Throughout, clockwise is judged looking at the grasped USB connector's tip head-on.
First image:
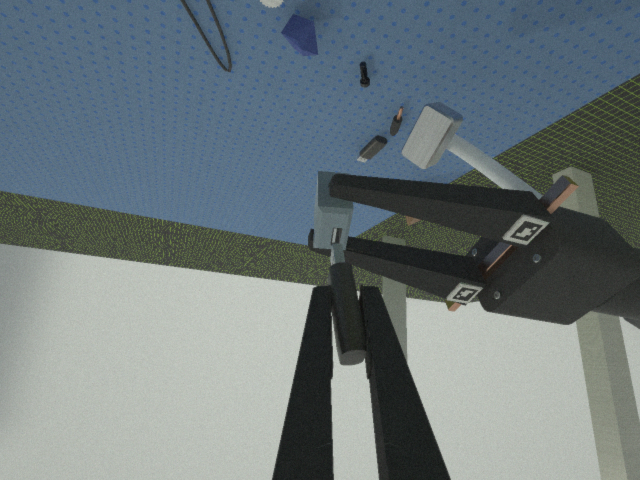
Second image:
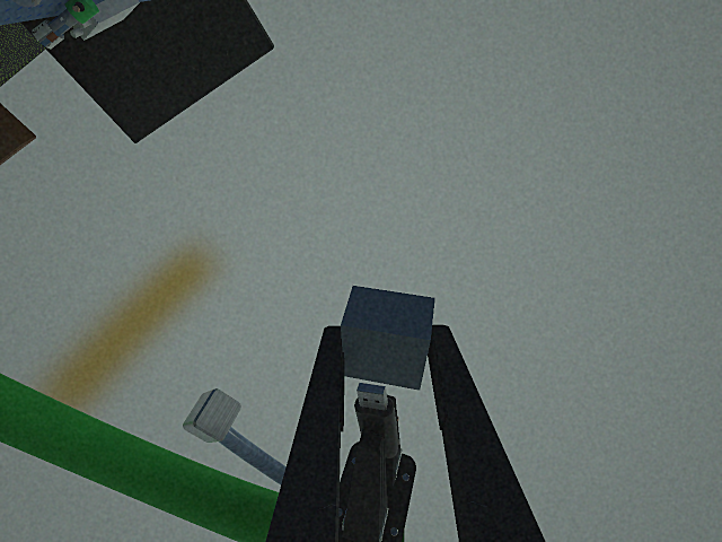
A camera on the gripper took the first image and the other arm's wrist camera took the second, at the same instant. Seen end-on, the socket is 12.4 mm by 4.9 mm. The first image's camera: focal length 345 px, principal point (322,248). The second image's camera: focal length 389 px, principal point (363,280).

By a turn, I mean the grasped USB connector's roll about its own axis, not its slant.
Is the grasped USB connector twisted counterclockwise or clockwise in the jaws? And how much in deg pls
counterclockwise, 3°
